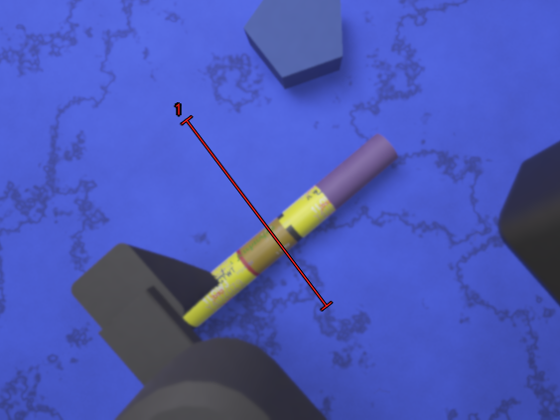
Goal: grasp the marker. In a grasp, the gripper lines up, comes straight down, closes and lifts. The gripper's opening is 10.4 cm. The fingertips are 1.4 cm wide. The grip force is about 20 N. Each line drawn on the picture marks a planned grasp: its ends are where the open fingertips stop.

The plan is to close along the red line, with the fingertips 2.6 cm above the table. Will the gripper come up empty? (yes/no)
yes
